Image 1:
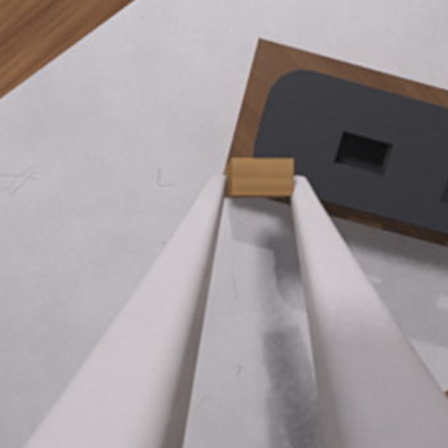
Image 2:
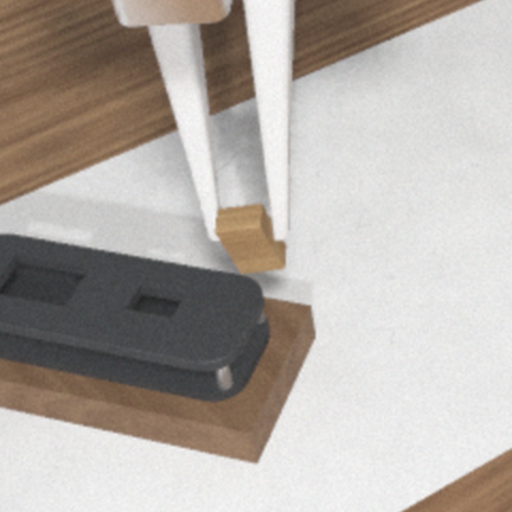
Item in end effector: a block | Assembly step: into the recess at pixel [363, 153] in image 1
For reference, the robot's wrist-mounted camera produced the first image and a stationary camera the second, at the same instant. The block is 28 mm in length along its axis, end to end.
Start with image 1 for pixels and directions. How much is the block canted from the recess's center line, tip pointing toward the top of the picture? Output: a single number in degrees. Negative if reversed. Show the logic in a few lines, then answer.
Tip at (248, 183)
20 mm back along its center line: (258, 179)
If it were straight, that would be at (246, 197)
The difference has a component of 17.5 px toward the top of the picture
At about 3.68 px/mm, that's 17.5 / 3.68 = 4.8 mm
Its rear end leans asin(4.8 / 20) = 14° that way, so its tip points toward the bottom of the picture
Answer: -14
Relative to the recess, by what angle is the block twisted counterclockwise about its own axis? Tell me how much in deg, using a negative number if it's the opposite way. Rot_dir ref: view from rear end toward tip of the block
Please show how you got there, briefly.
Across its tip, its midline runs from (248, 168) to (248, 197)
Matched to the recess, that would run from (252, 169) to (245, 197)
So it's rolled about 14° counterclockwise
Answer: 14
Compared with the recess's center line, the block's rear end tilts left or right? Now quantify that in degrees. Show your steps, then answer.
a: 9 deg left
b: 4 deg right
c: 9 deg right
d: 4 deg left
Tip at (248, 183)
20 mm back along its center line: (258, 179)
If it were straight, that would be at (246, 197)
The difference has a component of 11.9 px right
At about 3.75 px/mm, that's 11.9 / 3.75 = 3.2 mm
Its rear end leans asin(3.2 / 20) = 9° that way, so its tip points left
Answer: c
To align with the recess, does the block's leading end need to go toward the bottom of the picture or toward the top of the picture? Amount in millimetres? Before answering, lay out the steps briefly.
Tip at (248, 183), recess at (363, 153)
Gap along the axis ≈ 10.6 mm
Pushed straight in, it lands at (249, 177)
Its miss has a component of 23.9 px toward the bottom of the picture
Scale that way ≈ 2.91 px/mm
Offset = 23.9 / 2.91 = 8.2 mm
Answer: up, 8.2 mm
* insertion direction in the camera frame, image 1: [0.01, -0.14, 0.99]
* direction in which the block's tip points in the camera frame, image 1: [-0.15, 0.10, 0.98]
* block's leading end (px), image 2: (264, 260)
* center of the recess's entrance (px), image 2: (155, 301)
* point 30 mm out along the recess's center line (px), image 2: (138, 239)
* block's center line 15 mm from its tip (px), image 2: (250, 237)
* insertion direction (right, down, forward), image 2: [0.08, 0.77, 0.64]
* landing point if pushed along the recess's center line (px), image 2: (268, 281)
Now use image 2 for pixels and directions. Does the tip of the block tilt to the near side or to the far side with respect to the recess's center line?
far side
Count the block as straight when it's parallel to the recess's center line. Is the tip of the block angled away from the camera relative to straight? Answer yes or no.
yes
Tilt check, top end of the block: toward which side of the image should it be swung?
Right
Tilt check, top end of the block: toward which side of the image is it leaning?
Left
